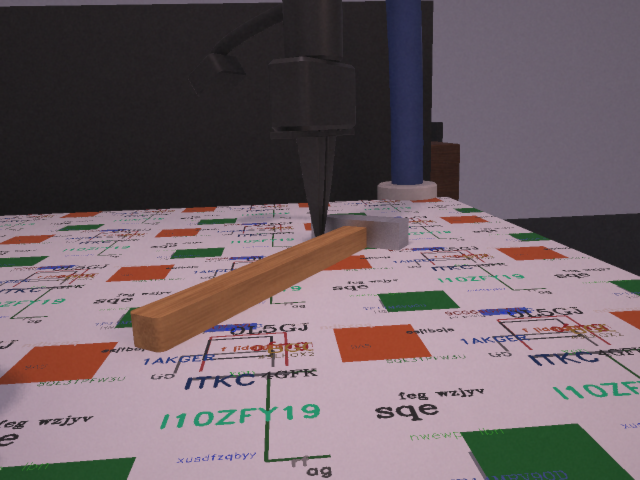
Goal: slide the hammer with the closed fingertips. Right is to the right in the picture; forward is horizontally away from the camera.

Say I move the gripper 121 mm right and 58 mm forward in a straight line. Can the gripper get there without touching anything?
No.
